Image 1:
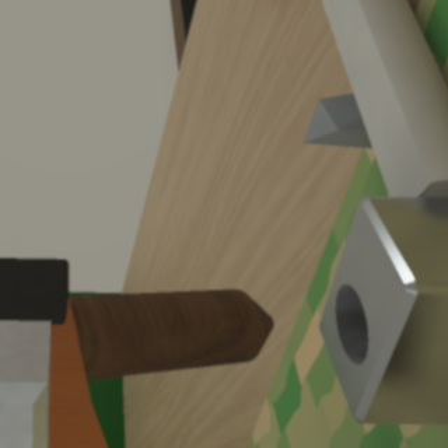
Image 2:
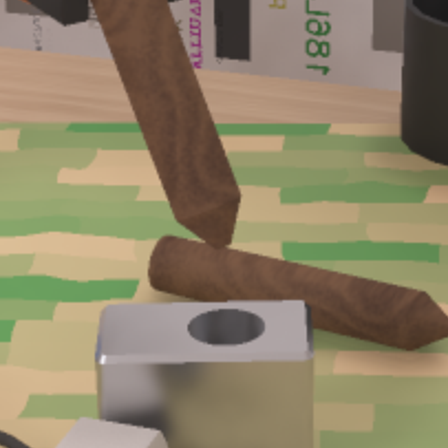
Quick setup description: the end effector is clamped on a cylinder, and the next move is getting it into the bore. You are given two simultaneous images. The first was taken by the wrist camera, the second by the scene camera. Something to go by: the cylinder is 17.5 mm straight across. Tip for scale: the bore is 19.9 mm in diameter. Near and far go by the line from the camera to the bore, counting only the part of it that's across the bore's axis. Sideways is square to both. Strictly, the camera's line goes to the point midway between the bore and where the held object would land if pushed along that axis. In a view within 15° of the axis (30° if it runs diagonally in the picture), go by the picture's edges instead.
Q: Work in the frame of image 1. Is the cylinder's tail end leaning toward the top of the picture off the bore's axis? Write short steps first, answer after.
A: Tip at x=268, y=322
50 mm back along its center line: x=111, y=334
If it were straight, that would be at x=82, y=319
The difference has a component of 13.7 px toward the bottom of the picture
At about 4.38 px/mm, that's 13.7 / 4.38 = 3.1 mm
Its tail end leans asin(3.1 / 50) = 4° that way, so its tip points toward the top of the picture
=> no
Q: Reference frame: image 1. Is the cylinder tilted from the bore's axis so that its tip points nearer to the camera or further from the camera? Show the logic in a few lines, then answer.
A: If it were straight, the cylinder would be seen about 73° from end-on
It's seen about 45° from end-on
Its tail end leans 73 - 45 = 28° nearer to the camera, so its tip points further from the camera
=> further
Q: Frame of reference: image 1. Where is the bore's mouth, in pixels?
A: x=351, y=323
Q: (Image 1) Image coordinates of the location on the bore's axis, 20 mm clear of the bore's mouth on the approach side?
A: x=276, y=322
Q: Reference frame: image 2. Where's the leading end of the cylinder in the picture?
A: x=223, y=247
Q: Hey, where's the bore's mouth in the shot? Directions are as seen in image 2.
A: x=226, y=327
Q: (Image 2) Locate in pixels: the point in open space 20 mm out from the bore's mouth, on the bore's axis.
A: x=225, y=256
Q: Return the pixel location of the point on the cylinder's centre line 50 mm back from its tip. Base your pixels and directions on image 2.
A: x=151, y=58
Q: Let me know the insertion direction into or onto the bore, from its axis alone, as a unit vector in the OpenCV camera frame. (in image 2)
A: [0.08, 0.85, 0.51]
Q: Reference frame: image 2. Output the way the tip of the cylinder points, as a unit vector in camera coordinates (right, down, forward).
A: [0.37, 0.92, 0.13]
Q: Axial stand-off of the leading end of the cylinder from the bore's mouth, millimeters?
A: 22.5 mm
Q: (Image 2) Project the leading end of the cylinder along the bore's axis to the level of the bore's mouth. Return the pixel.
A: x=225, y=326
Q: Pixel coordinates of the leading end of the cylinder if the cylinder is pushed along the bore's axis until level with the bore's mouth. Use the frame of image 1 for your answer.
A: x=352, y=324
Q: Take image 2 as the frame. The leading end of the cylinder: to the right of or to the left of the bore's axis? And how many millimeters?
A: left, 0.3 mm
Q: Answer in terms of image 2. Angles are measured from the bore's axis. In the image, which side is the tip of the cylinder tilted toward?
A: Right
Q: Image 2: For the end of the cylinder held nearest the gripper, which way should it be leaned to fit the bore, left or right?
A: right
